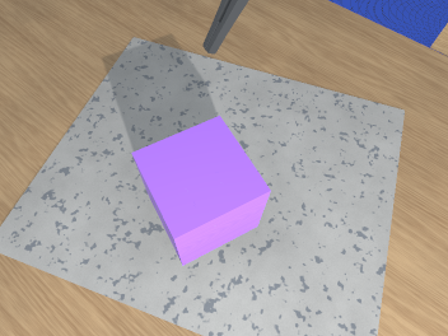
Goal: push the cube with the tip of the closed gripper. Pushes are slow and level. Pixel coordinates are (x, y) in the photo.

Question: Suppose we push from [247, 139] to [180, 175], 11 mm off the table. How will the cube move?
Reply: It slides, and turns counterclockwise by about 35° (seen from above).
